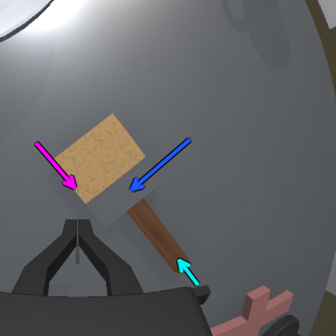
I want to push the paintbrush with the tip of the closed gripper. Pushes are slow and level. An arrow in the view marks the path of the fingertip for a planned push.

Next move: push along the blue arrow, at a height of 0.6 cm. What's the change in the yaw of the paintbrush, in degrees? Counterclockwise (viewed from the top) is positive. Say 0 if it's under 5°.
0
